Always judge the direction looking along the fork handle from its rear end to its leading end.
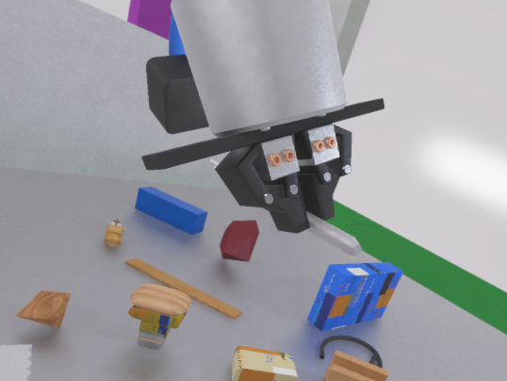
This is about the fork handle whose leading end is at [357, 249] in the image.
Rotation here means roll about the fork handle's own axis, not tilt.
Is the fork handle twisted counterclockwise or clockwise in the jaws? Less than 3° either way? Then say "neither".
clockwise
